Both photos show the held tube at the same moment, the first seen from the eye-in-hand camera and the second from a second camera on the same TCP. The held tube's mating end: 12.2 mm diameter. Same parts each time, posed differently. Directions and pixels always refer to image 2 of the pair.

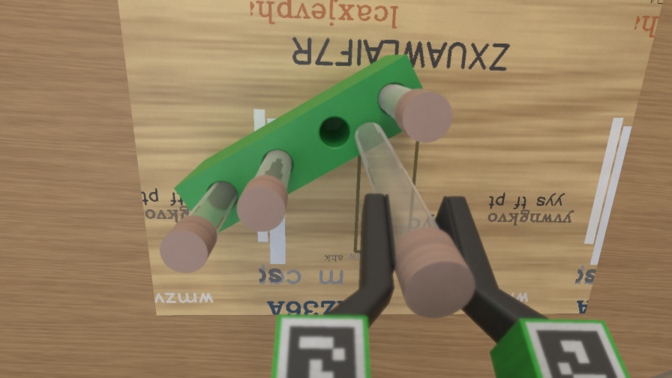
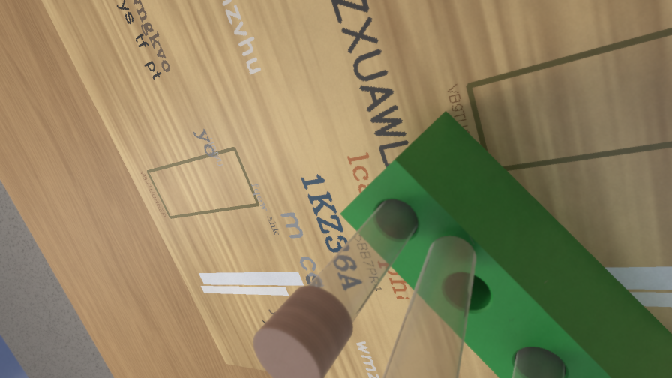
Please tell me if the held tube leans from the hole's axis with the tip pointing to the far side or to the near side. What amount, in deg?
6 deg to the far side

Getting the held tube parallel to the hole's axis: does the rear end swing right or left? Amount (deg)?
6 deg left

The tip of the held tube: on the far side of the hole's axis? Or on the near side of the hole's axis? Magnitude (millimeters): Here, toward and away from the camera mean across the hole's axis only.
12 mm to the near side

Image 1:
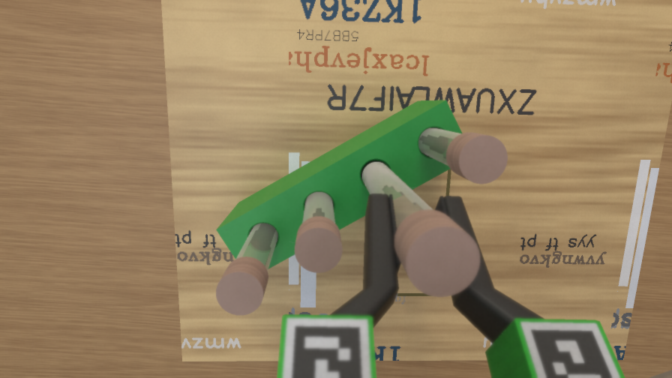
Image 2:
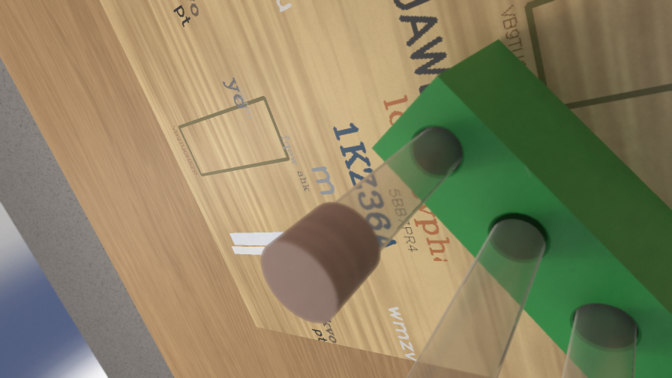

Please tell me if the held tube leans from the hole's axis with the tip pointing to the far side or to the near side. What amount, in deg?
0 deg

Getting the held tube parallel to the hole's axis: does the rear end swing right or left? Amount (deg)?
0 deg

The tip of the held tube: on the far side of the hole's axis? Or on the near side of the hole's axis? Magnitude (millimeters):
0 mm

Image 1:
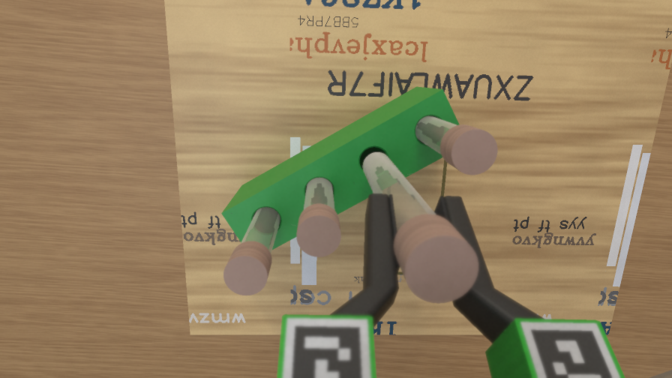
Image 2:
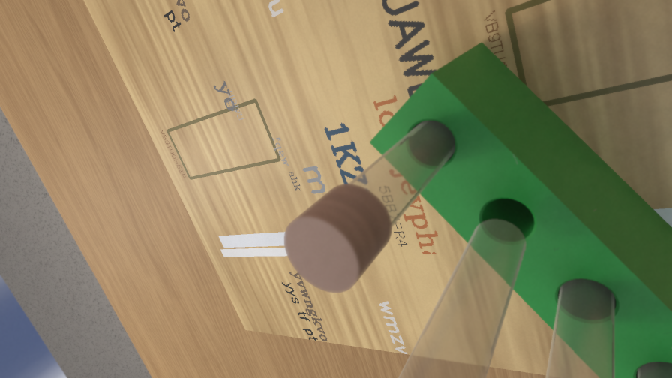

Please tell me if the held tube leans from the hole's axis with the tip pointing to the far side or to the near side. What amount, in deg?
0 deg

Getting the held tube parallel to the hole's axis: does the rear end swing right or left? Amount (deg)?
0 deg

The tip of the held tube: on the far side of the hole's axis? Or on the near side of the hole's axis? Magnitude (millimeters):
0 mm

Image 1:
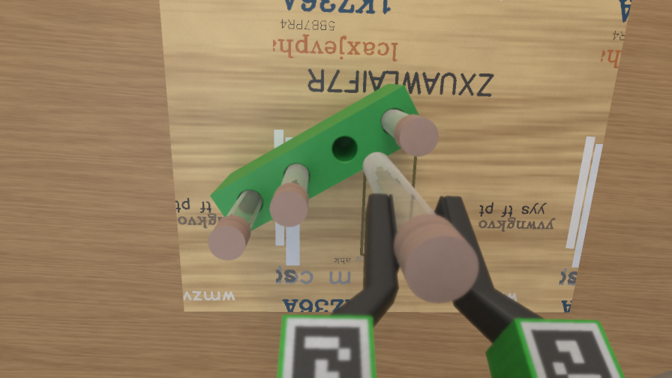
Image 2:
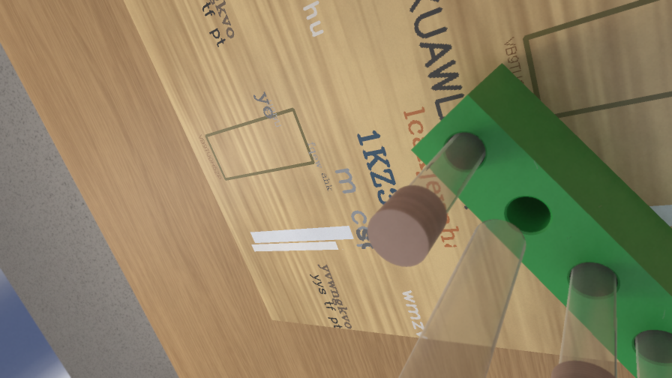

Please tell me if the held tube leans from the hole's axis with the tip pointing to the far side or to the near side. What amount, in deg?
0 deg

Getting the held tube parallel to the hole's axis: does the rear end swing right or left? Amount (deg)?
0 deg

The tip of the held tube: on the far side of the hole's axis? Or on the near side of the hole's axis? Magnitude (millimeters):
11 mm to the near side

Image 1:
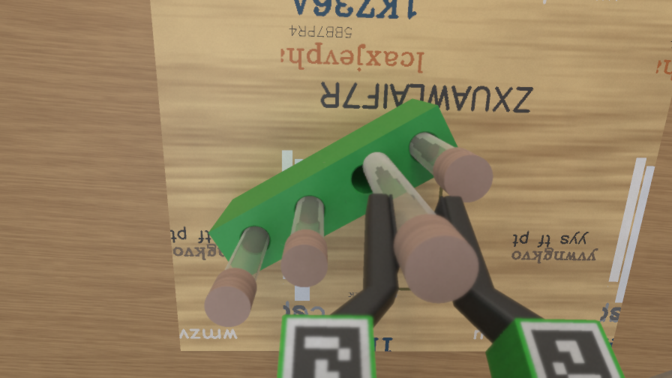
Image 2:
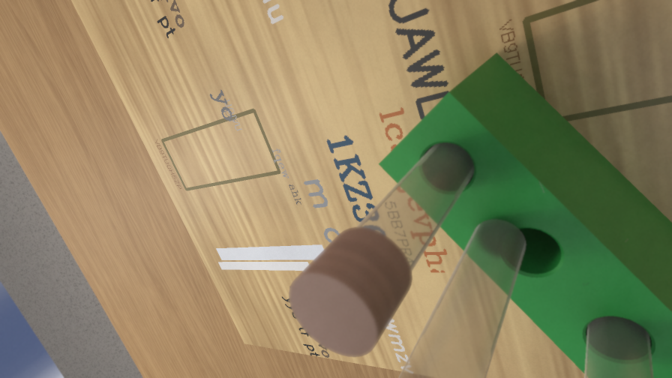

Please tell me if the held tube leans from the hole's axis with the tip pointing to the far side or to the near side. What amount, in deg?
0 deg

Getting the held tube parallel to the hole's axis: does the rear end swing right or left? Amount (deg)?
0 deg

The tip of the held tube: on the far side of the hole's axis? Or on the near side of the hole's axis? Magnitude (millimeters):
1 mm to the near side

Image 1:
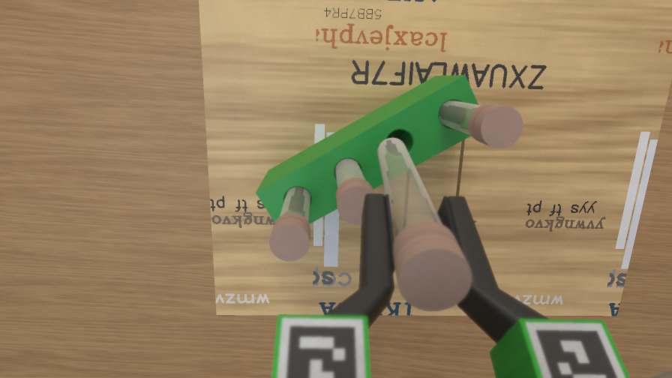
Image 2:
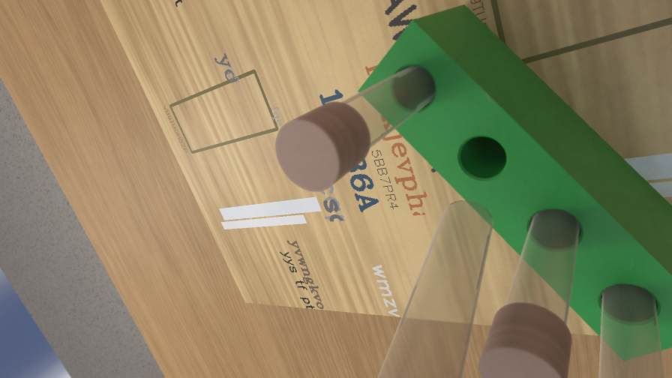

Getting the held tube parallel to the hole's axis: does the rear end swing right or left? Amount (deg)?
7 deg left

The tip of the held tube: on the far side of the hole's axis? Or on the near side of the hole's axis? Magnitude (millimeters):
6 mm to the far side
